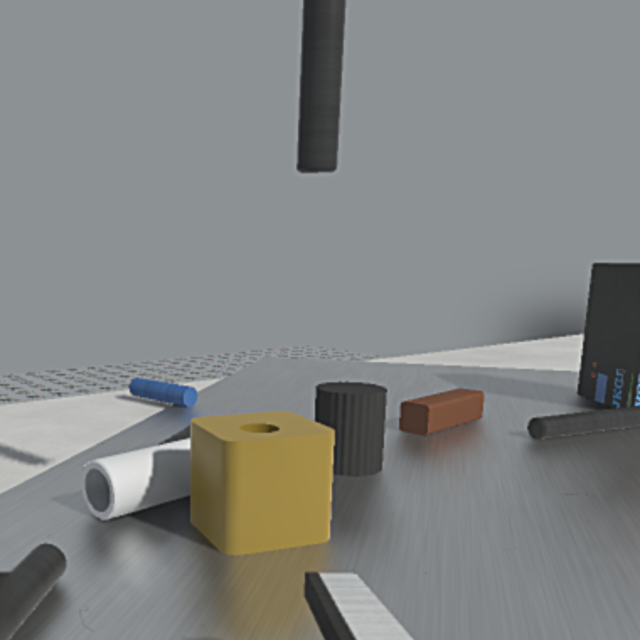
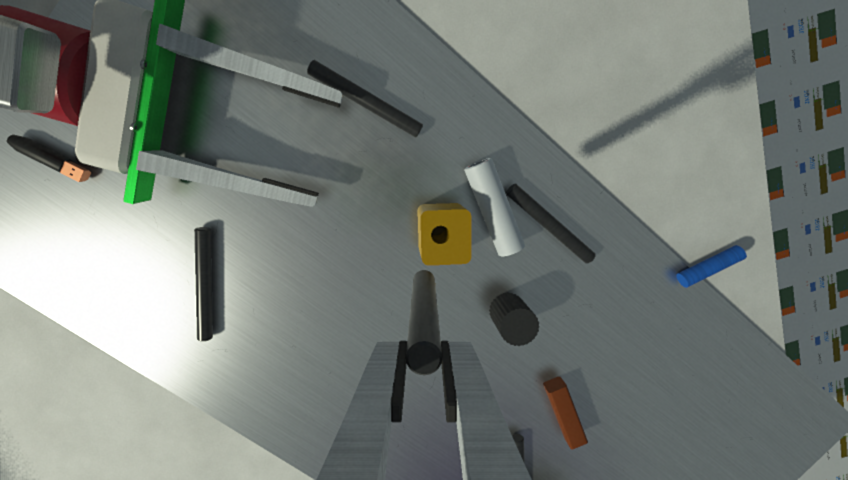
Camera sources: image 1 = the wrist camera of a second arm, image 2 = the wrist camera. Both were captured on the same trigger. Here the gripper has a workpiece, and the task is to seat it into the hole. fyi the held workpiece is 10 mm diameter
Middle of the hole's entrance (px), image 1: (259, 428)
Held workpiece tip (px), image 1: (316, 172)
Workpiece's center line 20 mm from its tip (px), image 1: (320, 86)
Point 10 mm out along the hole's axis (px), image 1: (260, 394)
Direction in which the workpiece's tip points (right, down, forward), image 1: [0.01, 0.96, 0.27]
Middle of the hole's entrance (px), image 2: (440, 234)
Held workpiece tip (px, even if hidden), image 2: (424, 280)
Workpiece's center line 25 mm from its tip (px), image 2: (424, 297)
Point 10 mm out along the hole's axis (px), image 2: (442, 238)
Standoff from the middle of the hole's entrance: 0.0692 m
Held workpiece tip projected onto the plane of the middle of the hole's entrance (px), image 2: (416, 246)
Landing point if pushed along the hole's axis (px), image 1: (306, 438)
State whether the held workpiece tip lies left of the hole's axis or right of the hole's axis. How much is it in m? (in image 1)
0.0131 m right
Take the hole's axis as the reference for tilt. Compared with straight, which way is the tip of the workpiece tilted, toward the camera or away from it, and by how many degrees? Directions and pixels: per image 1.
Away from the camera, 4°
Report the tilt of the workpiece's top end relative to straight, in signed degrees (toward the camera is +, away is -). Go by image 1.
+4°
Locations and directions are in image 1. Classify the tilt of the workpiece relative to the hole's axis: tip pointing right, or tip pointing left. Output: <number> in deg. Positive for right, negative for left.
0
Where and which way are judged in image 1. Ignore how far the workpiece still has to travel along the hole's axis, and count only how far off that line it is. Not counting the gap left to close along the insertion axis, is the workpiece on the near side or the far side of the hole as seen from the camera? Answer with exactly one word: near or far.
near
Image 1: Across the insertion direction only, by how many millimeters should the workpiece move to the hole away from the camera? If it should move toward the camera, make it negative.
+10.0 mm
